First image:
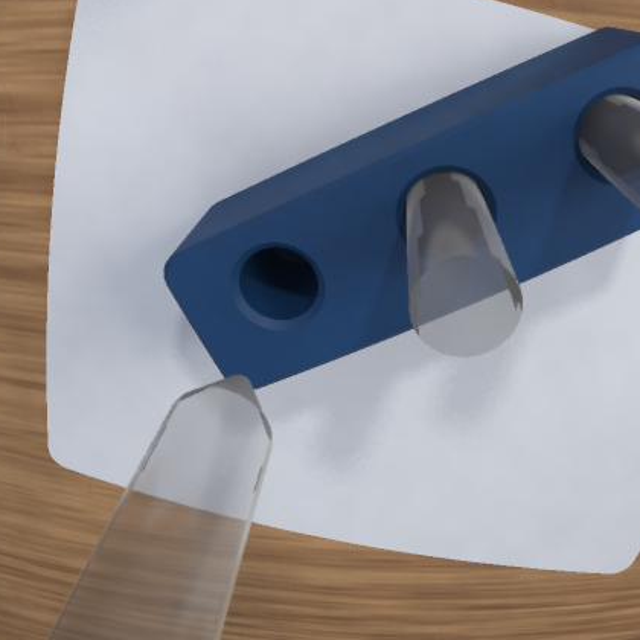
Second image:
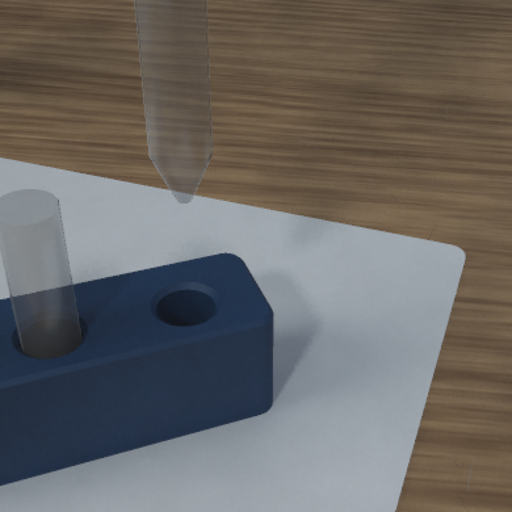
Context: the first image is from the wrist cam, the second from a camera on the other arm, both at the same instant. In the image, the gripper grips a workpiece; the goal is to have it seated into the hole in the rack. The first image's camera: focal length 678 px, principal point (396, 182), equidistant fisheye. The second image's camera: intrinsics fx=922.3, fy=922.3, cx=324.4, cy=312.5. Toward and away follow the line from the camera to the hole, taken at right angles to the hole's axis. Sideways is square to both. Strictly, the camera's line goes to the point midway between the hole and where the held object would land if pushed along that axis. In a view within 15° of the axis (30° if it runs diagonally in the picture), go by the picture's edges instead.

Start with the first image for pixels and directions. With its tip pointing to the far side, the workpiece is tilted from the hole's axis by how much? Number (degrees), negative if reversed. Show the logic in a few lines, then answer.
If it were straight, the workpiece would be seen about 35° from end-on
It's seen about 33° from end-on
Its tail end leans 35 - 33 = 2° to the near side, so its tip points to the far side
Answer: 2

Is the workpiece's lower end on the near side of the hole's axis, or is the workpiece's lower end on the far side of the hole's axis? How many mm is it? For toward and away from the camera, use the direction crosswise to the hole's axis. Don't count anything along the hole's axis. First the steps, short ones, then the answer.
The first image: tip at (239, 385), hole at (277, 287)
The second image: tip at (184, 199), hole at (185, 303)
Let g be the gap along the axis, d the offset away from the first image's camera, and s the offset to the right in the first image
s ≈ -0.1 mm
In the first image it looks 21.6 mm out along the axis: 0.45 g + 0.89 d = 21.6
In the second image it looks 34.1 mm out along the axis: 0.78 g + 0.52 d + 0.35 s = 34.1
Solving: g = 41.6 mm, d = 3.2 mm
Answer: Far side, 3.2 mm

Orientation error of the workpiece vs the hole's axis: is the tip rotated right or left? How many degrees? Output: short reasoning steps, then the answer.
Tip at (239, 385)
50 mm back along its center line: (169, 555)
If it were straight, that would be at (174, 564)
The difference has a component of 7.0 px left
At about 7.0 px/mm, that's 7.0 / 7.0 = 1.0 mm
Its tail end leans asin(1.0 / 50) = 1° that way, so its tip points right
Answer: Right, 1 degree
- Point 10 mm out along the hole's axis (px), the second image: (184, 281)
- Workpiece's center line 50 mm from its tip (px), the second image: (174, 57)
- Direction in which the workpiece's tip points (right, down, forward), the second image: [-0.05, 0.74, 0.67]
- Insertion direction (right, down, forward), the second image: [-0.04, 0.77, 0.64]
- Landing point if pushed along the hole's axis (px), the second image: (190, 298)
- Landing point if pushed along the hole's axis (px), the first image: (273, 297)
